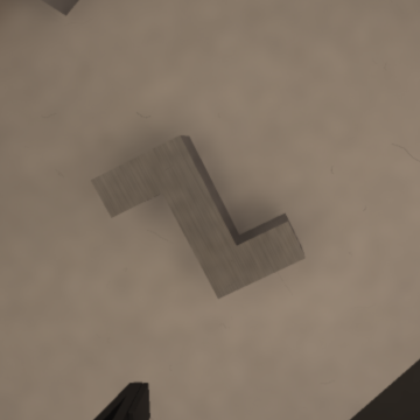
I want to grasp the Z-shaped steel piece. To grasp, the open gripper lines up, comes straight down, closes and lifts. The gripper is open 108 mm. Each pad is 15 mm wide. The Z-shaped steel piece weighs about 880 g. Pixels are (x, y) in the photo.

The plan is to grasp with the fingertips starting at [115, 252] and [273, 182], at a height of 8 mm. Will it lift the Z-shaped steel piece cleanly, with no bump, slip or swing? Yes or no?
Yes
